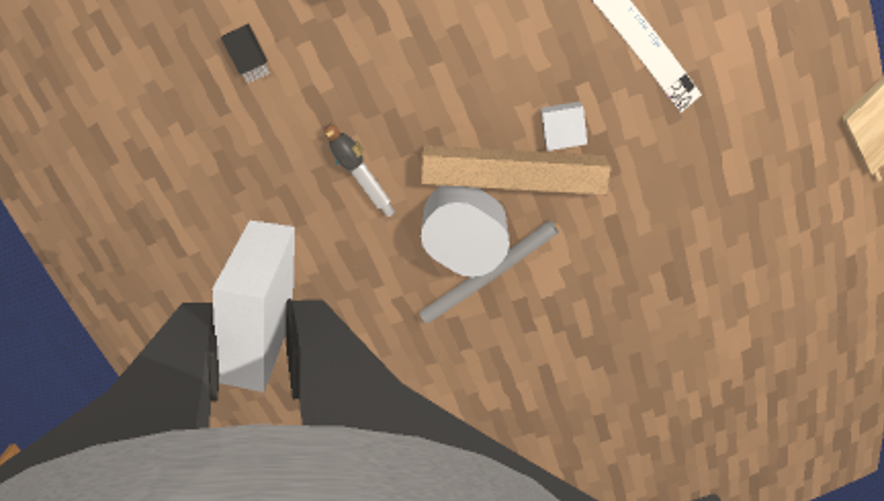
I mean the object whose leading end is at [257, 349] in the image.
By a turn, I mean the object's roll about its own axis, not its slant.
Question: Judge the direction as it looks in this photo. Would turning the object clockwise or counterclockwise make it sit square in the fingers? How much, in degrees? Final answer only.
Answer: 17 deg counterclockwise
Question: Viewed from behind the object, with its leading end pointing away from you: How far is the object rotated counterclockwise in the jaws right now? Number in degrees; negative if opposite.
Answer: -17
